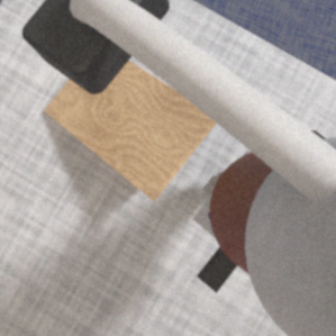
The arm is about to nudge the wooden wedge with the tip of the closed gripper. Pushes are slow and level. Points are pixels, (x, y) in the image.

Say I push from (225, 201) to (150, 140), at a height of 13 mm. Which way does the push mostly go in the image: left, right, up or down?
left

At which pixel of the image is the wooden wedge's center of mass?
(137, 127)

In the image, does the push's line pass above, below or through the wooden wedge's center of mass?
Through it

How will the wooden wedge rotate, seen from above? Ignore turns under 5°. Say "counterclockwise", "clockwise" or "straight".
straight
